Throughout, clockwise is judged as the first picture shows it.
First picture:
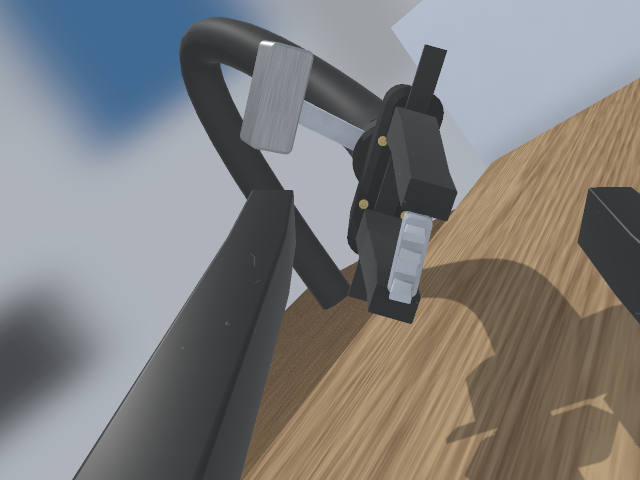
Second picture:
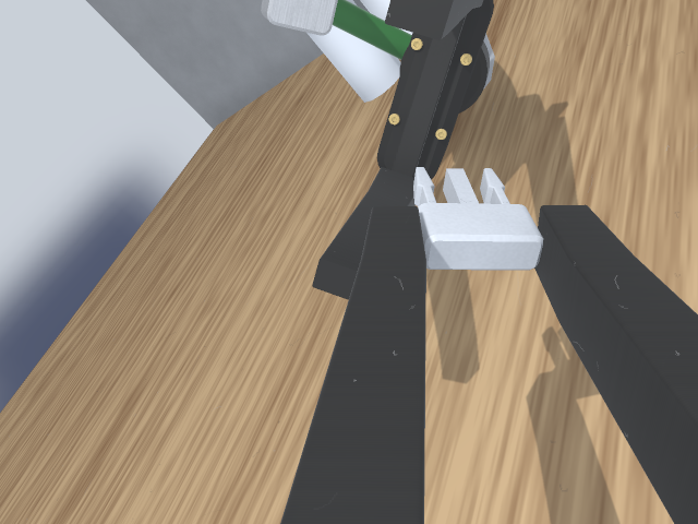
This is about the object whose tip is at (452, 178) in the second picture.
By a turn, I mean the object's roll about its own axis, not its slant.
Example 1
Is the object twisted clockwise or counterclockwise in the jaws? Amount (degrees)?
5 deg counterclockwise
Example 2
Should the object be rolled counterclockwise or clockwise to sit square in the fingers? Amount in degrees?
5 deg clockwise
